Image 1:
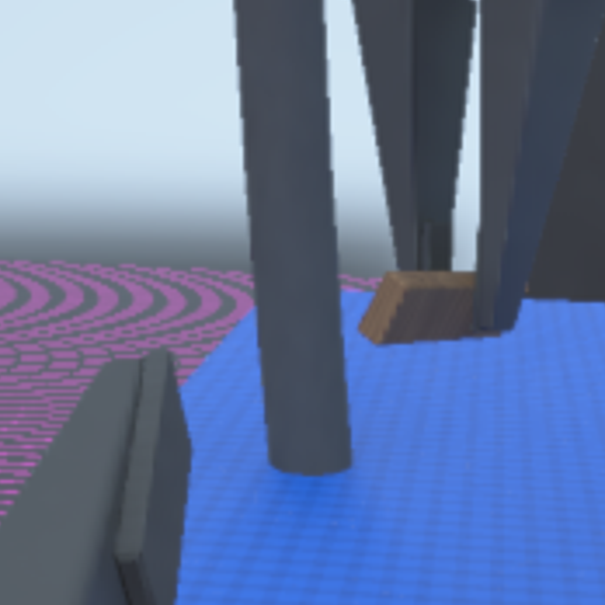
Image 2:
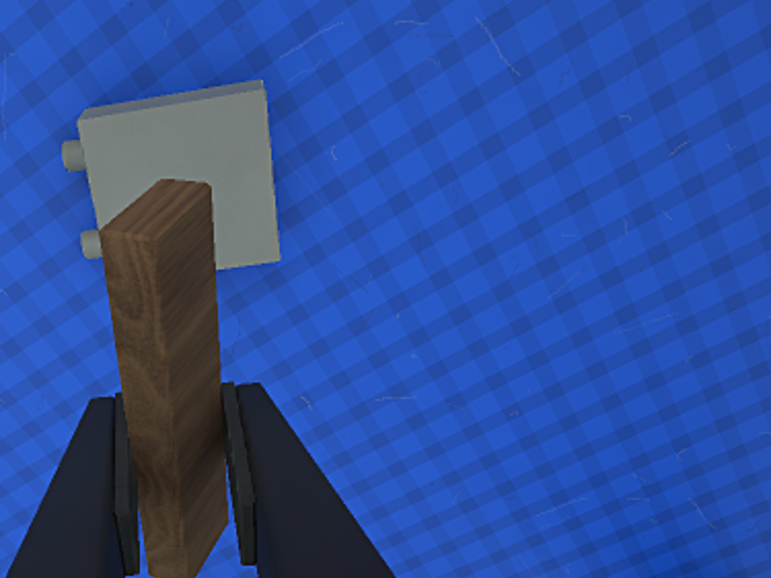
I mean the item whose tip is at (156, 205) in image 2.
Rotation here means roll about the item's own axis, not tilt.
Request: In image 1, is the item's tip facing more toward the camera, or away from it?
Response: toward
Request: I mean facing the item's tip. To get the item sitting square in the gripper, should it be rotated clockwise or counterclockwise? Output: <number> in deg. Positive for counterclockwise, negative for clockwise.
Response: 29
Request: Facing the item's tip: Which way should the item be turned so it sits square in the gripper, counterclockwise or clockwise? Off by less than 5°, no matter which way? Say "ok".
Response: counterclockwise
